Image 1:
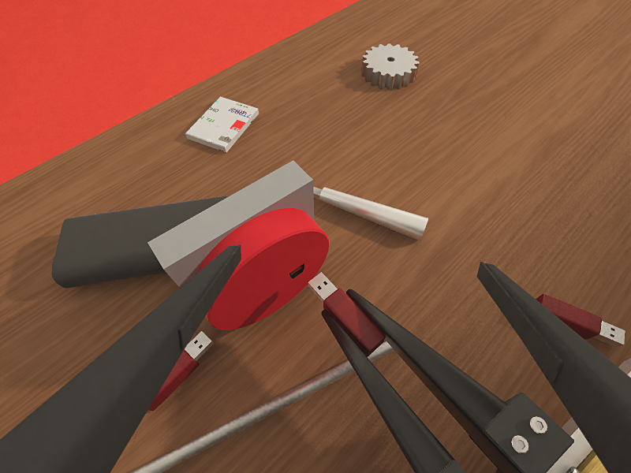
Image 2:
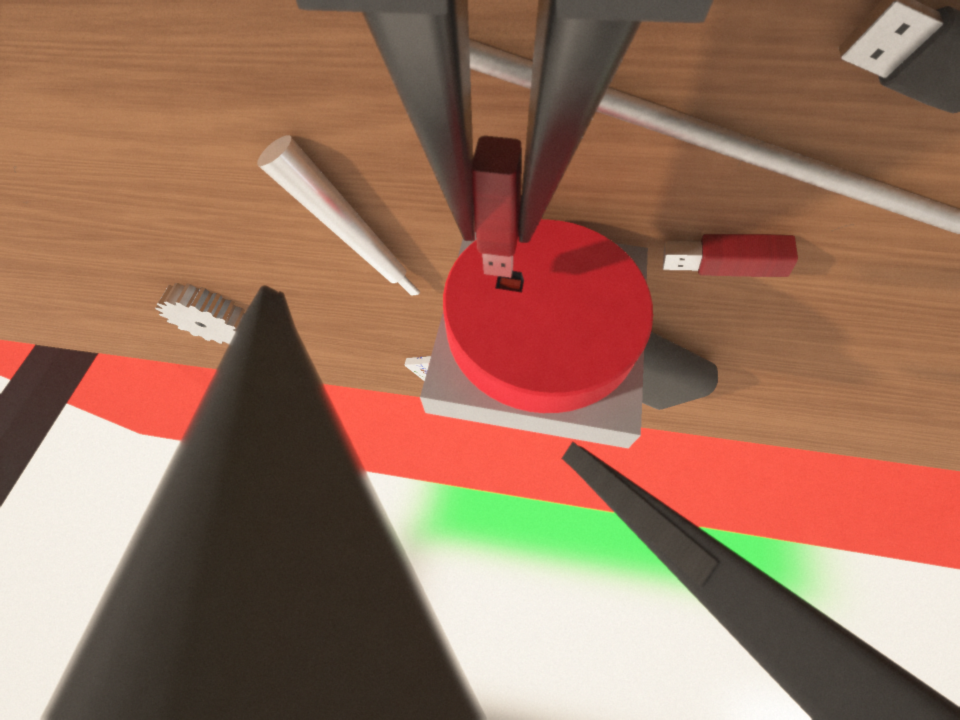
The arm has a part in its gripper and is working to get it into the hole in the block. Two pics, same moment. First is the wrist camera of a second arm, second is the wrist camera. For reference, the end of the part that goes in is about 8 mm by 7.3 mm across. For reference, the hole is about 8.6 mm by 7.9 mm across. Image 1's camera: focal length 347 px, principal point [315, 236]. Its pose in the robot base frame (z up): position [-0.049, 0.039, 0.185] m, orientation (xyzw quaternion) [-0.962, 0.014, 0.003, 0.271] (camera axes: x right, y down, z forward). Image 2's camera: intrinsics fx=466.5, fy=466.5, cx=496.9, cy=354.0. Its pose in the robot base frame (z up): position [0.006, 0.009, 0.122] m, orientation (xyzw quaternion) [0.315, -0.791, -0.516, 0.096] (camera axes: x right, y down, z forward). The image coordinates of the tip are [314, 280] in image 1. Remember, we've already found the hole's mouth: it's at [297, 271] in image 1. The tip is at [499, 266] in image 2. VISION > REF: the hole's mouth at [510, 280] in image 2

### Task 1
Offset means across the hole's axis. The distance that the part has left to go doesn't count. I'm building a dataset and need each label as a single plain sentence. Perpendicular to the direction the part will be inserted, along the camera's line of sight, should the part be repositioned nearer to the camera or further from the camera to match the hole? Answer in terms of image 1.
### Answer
It should be repositioned further from the camera.
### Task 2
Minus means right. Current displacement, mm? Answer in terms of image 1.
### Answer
-4 mm
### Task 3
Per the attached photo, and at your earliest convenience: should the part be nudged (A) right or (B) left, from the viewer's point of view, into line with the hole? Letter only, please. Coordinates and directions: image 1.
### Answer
B
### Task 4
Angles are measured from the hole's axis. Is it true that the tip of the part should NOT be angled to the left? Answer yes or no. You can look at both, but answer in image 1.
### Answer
yes
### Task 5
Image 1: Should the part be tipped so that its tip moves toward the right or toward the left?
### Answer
Its tip should move toward the right.
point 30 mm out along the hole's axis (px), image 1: [337, 320]
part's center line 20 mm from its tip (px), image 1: [343, 311]
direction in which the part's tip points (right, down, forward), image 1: [-0.64, -0.64, 0.43]
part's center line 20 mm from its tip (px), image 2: [498, 219]
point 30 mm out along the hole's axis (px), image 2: [515, 211]
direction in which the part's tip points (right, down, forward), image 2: [0.02, 0.44, 0.90]
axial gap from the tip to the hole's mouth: 9 mm
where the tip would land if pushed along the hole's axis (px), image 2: [498, 284]
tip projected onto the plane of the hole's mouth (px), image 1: [302, 265]
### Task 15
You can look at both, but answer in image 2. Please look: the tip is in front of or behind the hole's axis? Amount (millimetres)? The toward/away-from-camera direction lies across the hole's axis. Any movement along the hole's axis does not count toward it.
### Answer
in front, 2 mm
